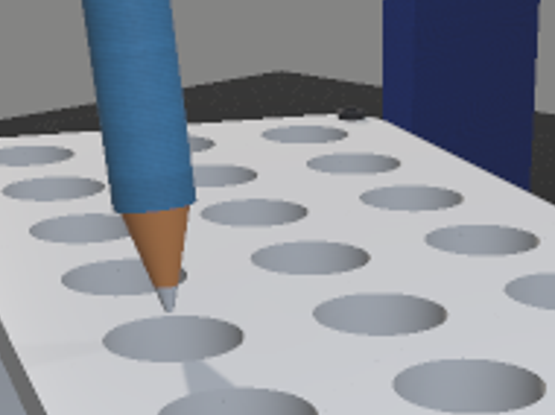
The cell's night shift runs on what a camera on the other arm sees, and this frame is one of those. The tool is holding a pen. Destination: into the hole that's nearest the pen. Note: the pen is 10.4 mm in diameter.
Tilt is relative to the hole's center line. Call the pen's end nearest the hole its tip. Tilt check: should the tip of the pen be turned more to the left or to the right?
left
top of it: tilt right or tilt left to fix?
right
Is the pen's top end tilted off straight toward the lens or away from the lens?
Away from the lens, 6 degrees.
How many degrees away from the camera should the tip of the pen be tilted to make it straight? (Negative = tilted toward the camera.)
6°
